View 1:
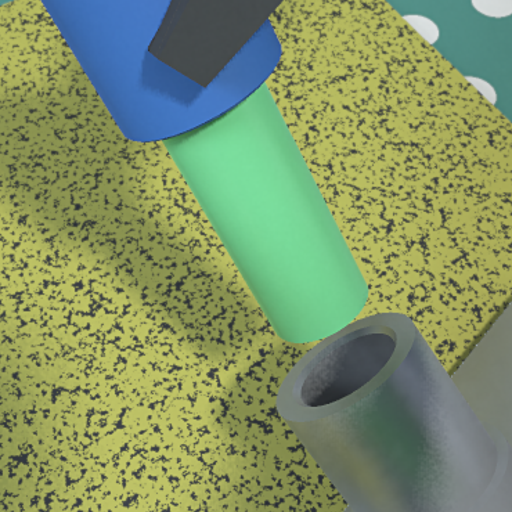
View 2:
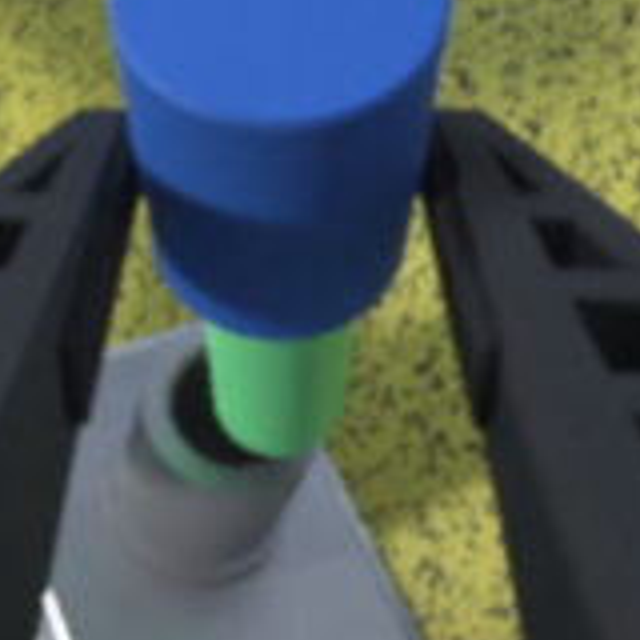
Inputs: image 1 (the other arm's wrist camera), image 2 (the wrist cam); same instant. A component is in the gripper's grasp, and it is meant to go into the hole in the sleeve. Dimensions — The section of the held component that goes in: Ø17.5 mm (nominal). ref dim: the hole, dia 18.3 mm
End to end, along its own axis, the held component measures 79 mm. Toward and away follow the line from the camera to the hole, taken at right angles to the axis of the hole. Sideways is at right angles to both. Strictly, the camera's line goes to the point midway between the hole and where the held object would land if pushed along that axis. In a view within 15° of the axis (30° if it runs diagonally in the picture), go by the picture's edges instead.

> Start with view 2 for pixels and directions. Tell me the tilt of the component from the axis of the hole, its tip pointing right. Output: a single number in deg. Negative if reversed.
10
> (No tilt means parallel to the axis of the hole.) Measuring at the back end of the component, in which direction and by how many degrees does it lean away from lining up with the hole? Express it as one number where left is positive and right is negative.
+10°
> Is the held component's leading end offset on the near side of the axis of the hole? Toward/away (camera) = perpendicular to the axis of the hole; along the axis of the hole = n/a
Yes
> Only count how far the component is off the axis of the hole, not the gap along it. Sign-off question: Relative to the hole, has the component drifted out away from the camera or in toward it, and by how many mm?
In toward the camera, 1.0 mm
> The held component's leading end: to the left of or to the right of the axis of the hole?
Right
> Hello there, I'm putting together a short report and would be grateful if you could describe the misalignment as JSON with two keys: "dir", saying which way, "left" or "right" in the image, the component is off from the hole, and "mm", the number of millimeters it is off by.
{"dir": "right", "mm": 4.9}
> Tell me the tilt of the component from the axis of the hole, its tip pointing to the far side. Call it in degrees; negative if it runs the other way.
9
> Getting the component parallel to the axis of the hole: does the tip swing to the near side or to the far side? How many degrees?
Near side, 9°
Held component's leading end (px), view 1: (319, 306)
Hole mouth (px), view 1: (343, 365)
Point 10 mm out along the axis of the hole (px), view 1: (311, 320)
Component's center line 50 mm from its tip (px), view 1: (179, 50)
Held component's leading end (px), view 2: (279, 393)
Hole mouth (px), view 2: (236, 402)
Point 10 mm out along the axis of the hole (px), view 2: (250, 369)
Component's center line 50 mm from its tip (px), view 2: (279, 191)
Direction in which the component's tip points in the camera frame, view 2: [0.00, 0.57, 0.82]
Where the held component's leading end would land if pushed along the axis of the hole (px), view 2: (265, 423)
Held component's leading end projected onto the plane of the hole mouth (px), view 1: (349, 347)
